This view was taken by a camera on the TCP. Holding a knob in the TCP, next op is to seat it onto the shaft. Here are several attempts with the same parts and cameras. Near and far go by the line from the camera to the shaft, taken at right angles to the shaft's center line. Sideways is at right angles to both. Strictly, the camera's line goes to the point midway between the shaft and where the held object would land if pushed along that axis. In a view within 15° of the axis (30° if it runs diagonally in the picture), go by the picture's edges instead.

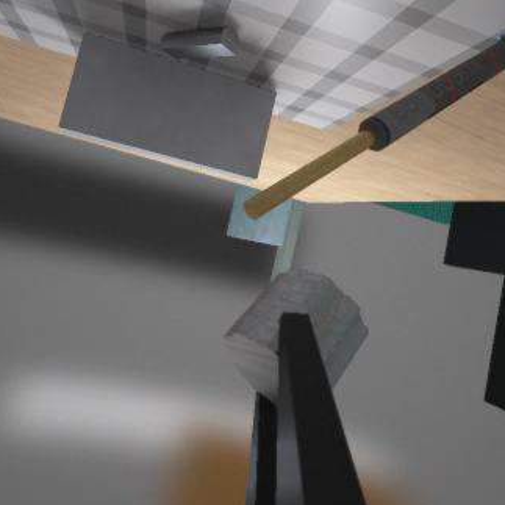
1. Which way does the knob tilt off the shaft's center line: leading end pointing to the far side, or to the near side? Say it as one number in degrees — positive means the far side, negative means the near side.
3
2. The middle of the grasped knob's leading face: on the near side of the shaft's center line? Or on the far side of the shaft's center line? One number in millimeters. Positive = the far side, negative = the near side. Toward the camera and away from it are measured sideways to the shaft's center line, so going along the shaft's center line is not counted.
-8.6
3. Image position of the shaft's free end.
[250, 210]
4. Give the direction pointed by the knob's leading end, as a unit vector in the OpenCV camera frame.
[0.60, -0.57, 0.56]

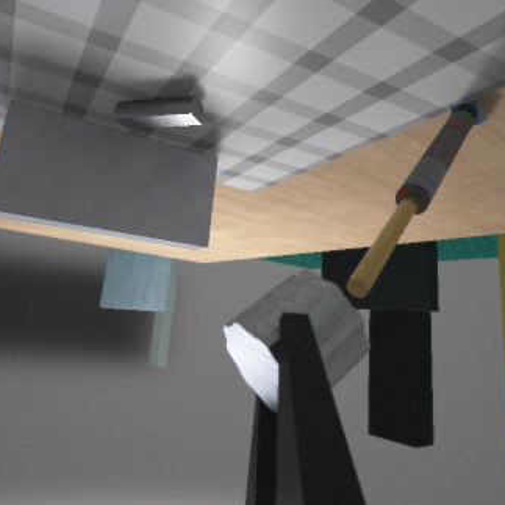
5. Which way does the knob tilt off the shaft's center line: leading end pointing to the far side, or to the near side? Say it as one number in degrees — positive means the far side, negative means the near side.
-14
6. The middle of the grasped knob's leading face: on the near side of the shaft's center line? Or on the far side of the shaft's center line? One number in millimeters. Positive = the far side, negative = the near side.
-1.1
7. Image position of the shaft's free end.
[357, 288]
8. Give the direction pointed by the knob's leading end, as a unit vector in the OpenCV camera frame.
[0.74, -0.45, 0.50]

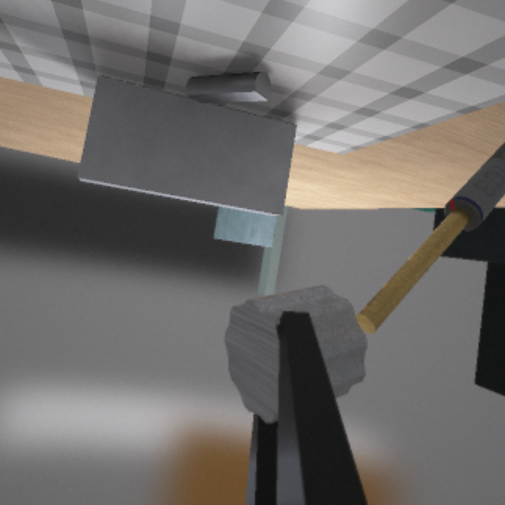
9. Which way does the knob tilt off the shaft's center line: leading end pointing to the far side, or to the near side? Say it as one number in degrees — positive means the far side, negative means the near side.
17
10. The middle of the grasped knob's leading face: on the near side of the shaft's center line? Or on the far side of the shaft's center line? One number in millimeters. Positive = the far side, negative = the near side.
-2.0
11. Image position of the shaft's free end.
[365, 324]
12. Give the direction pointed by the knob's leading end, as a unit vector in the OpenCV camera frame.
[0.83, -0.04, 0.55]

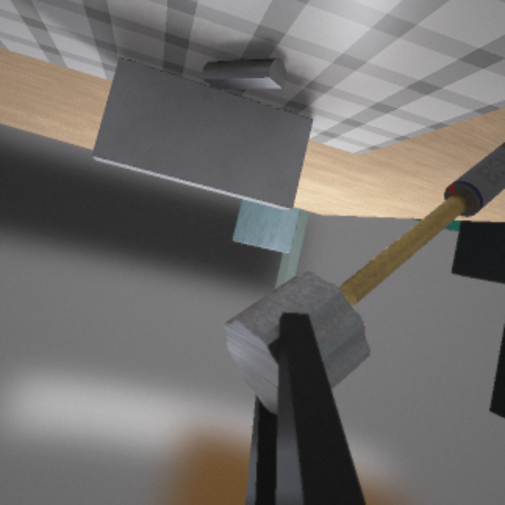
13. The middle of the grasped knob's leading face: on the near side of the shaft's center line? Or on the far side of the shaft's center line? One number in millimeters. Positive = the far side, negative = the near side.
-0.2
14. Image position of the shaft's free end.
[347, 295]
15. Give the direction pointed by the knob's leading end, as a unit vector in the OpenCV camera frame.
[0.77, -0.41, 0.49]

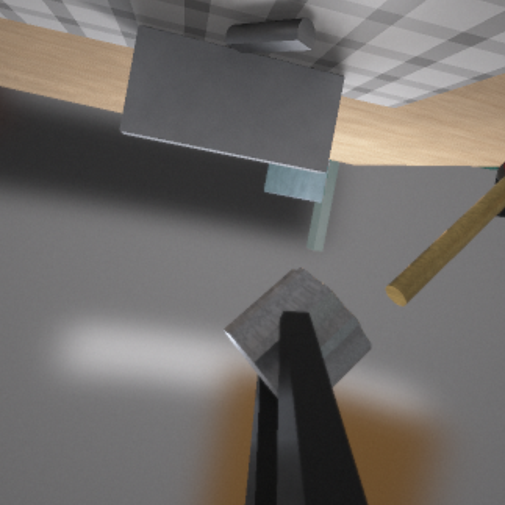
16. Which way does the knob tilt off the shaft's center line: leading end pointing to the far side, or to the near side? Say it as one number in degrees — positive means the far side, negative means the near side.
-8
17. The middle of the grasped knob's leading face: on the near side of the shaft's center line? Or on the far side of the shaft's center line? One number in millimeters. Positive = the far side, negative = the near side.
1.5
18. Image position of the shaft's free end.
[395, 295]
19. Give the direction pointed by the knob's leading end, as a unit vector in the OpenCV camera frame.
[0.75, -0.60, 0.26]

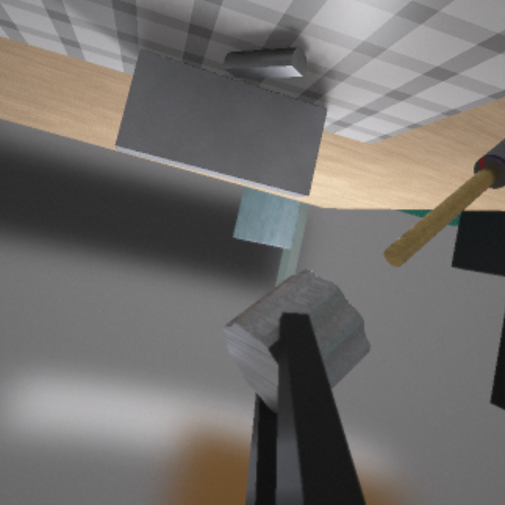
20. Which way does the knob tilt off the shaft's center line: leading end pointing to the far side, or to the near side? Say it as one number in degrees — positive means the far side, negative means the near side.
0
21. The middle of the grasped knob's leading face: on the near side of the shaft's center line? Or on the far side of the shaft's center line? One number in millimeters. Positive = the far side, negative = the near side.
0.0
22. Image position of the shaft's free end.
[393, 257]
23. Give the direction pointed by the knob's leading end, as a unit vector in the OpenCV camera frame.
[0.74, -0.45, 0.50]

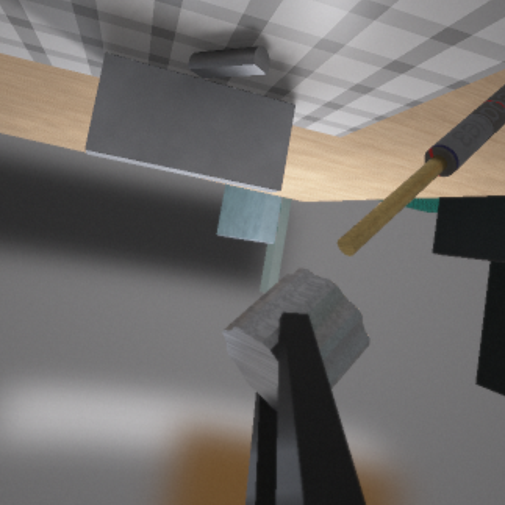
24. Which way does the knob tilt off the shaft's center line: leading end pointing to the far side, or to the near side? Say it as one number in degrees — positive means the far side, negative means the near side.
0
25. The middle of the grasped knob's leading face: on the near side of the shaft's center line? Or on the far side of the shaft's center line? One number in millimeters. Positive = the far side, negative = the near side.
-6.2
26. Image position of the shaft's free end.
[345, 247]
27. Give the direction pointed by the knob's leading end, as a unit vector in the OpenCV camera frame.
[0.69, -0.50, 0.52]

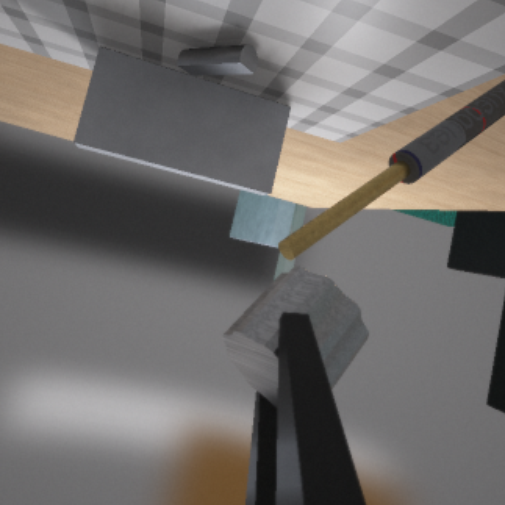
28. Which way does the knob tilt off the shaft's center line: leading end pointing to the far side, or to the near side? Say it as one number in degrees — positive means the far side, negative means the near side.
2
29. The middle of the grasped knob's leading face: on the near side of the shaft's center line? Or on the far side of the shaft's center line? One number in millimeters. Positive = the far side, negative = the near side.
-7.3
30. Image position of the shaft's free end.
[285, 250]
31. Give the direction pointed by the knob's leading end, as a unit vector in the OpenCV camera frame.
[0.63, -0.55, 0.55]
